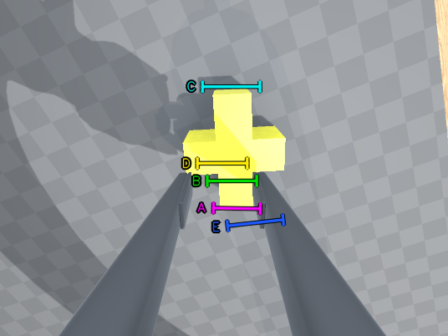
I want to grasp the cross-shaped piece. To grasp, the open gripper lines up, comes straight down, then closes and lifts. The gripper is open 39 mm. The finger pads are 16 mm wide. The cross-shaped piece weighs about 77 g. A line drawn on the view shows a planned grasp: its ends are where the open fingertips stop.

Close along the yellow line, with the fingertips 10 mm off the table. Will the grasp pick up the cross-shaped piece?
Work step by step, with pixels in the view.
Open fingertips: (197, 163) and (247, 163)
Way in: a finger hits the cross-shaped piece at (251, 164).
Answer: No
